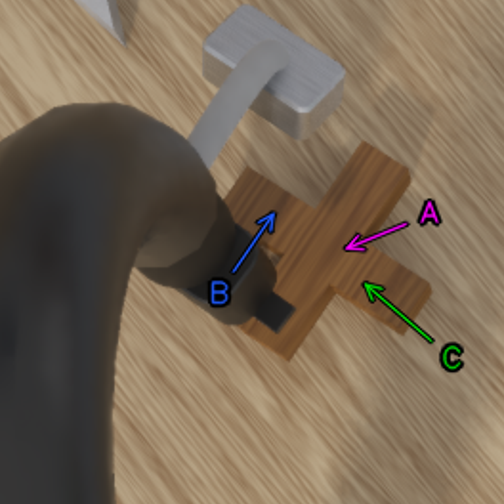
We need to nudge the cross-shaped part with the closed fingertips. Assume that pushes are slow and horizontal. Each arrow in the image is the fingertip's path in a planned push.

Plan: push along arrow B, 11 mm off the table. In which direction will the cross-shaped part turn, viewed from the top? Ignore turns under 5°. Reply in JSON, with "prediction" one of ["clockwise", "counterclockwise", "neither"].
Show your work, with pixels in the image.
The push goes from (233, 271) to (273, 214).
In the image, it goes mostly up.
The center of mass is at (325, 251).
The push's line passes left of the center of mass.
Pushing up, left of the center of mass, turns it clockwise.
Answer: {"prediction": "clockwise"}
